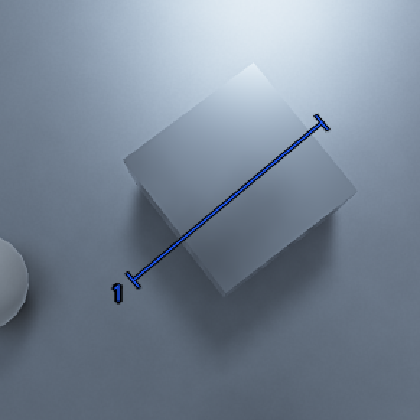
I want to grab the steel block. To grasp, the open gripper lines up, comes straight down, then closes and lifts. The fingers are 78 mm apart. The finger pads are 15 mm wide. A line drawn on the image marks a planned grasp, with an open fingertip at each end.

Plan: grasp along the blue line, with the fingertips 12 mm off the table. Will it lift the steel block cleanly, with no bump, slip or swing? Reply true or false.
true
